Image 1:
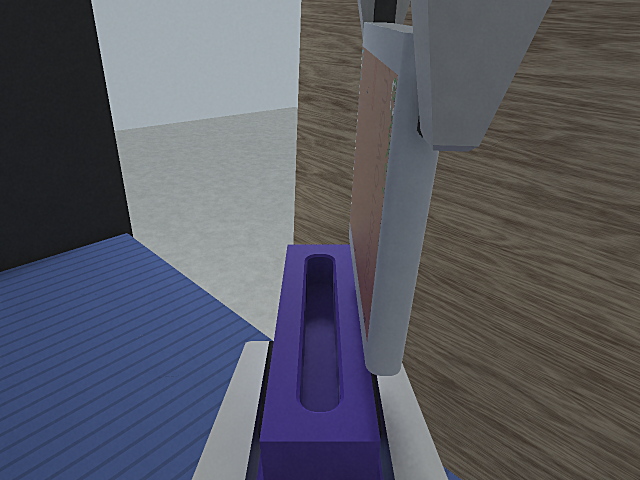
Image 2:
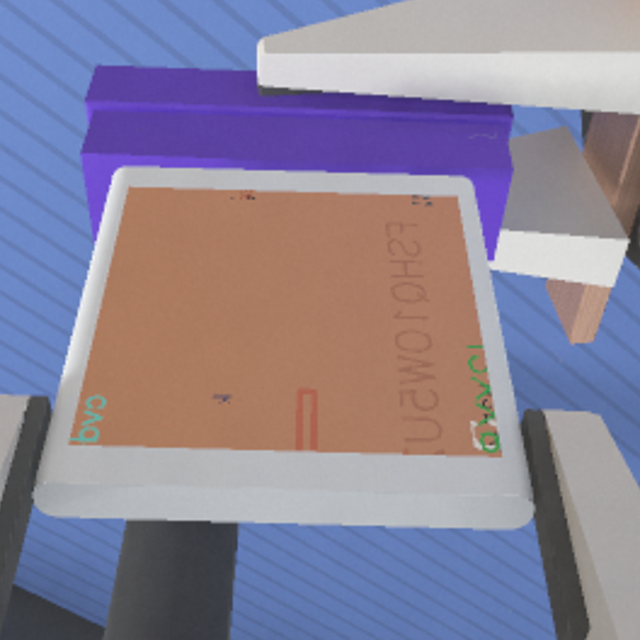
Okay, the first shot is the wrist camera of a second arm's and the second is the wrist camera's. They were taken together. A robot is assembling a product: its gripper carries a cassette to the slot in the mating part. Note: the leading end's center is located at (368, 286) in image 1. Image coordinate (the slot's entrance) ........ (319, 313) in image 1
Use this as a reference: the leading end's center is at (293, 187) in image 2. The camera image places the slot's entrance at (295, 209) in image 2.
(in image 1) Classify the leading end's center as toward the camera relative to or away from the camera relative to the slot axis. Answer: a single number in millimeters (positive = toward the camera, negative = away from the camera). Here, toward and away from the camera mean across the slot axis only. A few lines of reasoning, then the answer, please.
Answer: Image 1: leading end at (368, 286), slot at (319, 313)
Image 2: leading end at (293, 187), slot at (295, 209)
Let g be the gap along the axis, d the offset away from image 1's camera, and s the offset to the right in image 1
s ≈ 11.9 mm
In image 1 it looks 6.5 mm out along the axis: 0.78 g + 0.63 d - 0.05 s = 6.5
In image 2 it looks -0.5 mm across the axis (right is positive): -1.0 d + 0.06 s = -0.5
Solving: g = 8.1 mm, d = 1.2 mm
Answer: -1.2
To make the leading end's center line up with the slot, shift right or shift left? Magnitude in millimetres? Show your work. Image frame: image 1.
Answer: Leading end at (368, 286), slot at (319, 313)
Gap along the axis ≈ 8.1 mm
Pushed straight in, it lands at (367, 312)
Its miss has a component of 47.1 px right
Scale that way ≈ 3.95 px/mm
Offset = 47.1 / 3.95 = 11.9 mm
Answer: 11.9 mm left
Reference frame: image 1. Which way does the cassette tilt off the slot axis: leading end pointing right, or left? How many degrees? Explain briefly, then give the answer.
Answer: Leading end at (368, 286)
50 mm back along its center line: (392, 65)
If it were straight, that would be at (384, 64)
The difference has a component of 8.1 px right
At about 5.44 px/mm, that's 8.1 / 5.44 = 1.5 mm
Its back end leans asin(1.5 / 50) = 2° that way, so its leading end points left
Answer: 2 degrees left
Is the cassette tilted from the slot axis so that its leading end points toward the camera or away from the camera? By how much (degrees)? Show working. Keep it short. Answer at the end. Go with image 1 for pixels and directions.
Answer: If it were straight, the cassette would be seen about 55° from end-on
It's seen about 55° from end-on
Its back end leans 55 - 55 = 0°
Answer: 0 degrees
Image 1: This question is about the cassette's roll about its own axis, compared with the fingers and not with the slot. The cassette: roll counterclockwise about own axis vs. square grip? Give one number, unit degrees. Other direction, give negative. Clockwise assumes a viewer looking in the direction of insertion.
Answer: 0
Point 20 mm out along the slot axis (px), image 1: (319, 244)
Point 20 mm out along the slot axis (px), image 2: (291, 296)
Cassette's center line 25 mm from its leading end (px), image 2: (289, 303)
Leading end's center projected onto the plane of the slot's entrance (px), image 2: (294, 155)
